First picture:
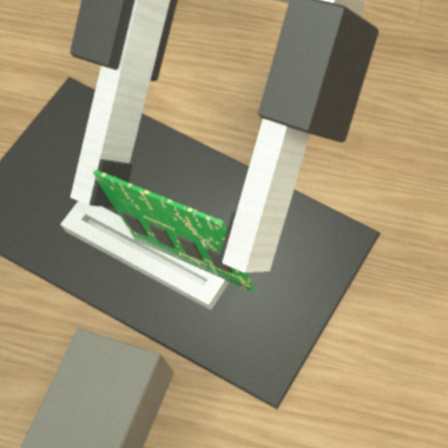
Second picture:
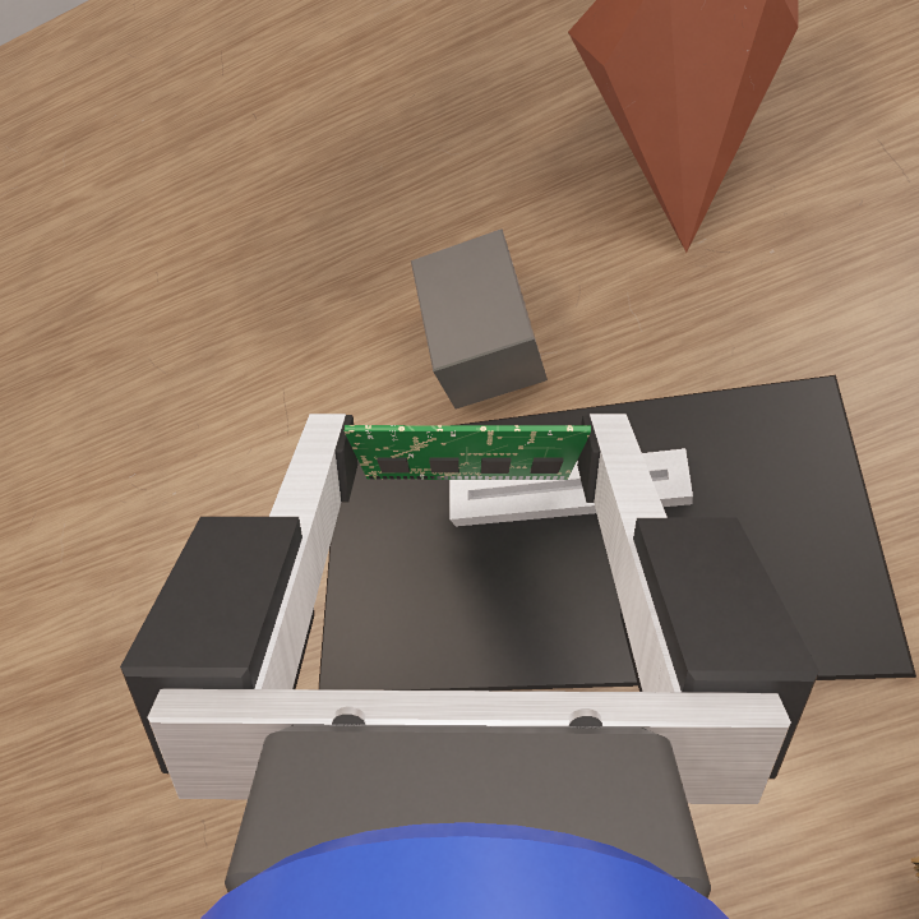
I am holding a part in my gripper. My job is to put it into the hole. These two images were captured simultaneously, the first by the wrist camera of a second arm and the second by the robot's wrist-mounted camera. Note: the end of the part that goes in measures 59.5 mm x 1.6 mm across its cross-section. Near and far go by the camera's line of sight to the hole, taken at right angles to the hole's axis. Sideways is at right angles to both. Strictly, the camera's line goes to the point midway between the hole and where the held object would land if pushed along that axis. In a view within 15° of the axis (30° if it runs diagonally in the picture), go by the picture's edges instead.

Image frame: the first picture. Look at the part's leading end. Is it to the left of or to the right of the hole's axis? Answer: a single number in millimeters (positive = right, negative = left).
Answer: +14.7
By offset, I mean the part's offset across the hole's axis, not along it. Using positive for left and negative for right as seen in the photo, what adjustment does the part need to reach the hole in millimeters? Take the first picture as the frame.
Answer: +14.7 mm
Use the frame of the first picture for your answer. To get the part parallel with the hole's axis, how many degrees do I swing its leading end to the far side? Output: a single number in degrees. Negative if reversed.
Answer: +16
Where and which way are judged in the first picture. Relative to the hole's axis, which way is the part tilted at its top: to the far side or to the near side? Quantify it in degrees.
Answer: far side, 16°
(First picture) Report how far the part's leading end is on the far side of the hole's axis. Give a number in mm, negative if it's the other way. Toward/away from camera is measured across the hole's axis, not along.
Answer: -22.5
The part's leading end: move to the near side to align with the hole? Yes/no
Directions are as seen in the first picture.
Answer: no
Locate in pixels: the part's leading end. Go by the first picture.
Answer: (192, 264)
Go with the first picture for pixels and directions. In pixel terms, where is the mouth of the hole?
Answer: (143, 249)
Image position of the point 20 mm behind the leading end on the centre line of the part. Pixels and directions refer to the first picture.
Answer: (175, 232)
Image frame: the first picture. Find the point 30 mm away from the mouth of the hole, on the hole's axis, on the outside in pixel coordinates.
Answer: (125, 216)
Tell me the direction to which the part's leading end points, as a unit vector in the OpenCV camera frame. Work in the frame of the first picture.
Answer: [0.15, 0.55, 0.82]
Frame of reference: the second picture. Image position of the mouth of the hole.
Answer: (564, 484)
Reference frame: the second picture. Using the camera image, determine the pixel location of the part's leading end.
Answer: (467, 477)
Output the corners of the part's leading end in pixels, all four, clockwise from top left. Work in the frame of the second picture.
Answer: (370, 474), (564, 474), (564, 480), (370, 479)
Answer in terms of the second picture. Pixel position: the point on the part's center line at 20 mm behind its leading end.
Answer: (467, 455)
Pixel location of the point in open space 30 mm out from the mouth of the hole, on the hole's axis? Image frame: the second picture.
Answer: (548, 443)
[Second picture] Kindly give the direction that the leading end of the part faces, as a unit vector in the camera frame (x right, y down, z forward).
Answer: [0.01, 0.32, 0.95]
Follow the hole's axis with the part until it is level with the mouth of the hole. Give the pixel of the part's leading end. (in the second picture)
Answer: (479, 494)
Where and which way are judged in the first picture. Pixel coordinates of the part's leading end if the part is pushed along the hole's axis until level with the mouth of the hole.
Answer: (198, 277)
